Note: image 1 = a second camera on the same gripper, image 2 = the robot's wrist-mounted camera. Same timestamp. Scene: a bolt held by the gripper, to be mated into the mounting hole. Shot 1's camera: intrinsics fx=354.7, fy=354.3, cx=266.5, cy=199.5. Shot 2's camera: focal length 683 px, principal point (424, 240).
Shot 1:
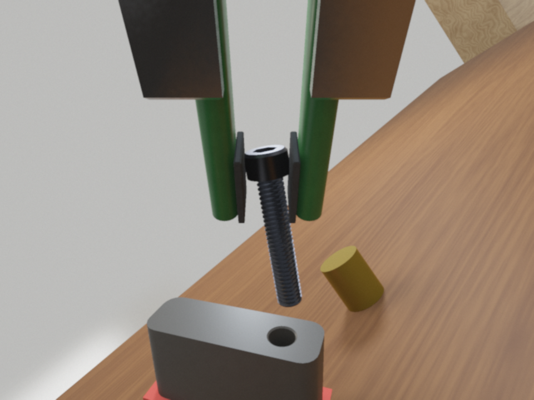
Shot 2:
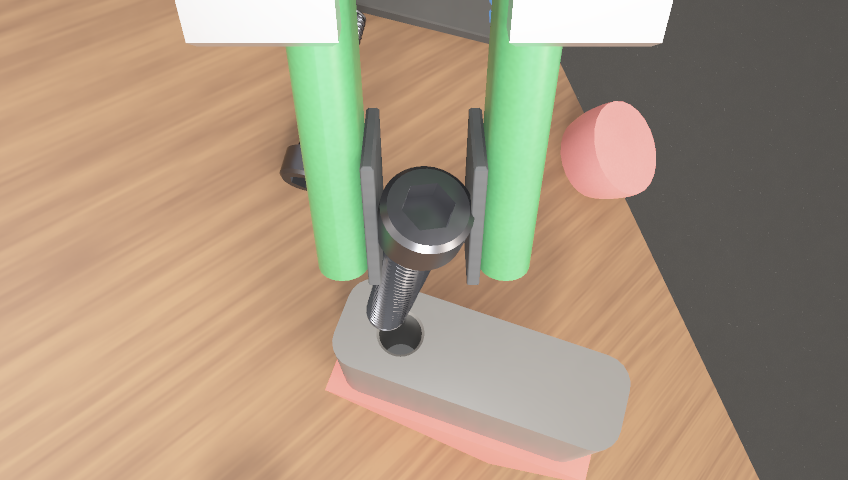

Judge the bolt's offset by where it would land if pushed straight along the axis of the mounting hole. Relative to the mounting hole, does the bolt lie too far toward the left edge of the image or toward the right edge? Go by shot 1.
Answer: It lies too far toward the right edge.

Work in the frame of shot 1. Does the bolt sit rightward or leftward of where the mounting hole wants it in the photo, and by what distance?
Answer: Rightward, 3 mm

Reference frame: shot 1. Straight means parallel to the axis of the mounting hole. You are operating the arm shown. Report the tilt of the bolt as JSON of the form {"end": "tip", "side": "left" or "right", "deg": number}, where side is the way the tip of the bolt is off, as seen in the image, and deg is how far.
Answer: {"end": "tip", "side": "right", "deg": 8}

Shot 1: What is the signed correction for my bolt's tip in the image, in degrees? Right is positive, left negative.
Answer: -8°
